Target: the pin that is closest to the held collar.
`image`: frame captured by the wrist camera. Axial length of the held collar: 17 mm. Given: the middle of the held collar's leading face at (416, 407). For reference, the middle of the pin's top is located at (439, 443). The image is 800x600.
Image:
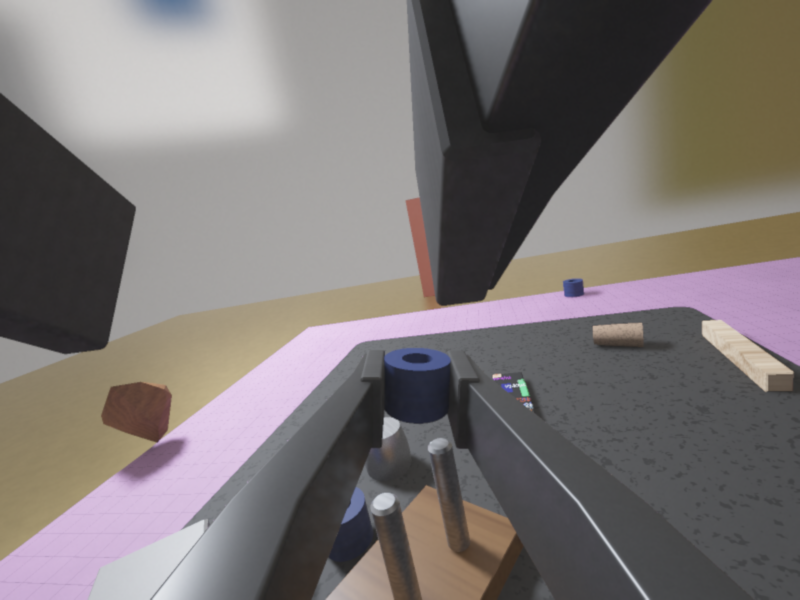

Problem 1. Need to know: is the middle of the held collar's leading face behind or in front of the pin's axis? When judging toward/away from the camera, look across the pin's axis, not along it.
Behind

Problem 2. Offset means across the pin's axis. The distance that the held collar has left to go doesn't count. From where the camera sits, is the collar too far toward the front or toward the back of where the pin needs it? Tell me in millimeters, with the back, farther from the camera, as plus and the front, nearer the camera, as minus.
+1.6 mm

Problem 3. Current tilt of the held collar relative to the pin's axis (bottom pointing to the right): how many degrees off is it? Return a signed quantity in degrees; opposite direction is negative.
-12

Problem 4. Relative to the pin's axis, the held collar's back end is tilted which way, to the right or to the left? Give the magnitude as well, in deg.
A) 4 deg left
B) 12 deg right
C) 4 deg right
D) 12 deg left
B

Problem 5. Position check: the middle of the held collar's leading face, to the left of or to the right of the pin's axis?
Left

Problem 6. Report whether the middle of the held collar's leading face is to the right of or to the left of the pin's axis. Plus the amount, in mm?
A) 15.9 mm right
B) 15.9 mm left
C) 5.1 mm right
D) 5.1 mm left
D

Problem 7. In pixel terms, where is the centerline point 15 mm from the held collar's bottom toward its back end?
(417, 365)

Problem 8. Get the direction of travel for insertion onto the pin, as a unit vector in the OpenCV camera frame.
[0.20, 0.96, 0.21]

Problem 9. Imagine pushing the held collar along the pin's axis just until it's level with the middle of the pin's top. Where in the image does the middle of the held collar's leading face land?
(423, 443)

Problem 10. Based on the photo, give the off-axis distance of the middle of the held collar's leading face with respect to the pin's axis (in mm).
5.3 mm
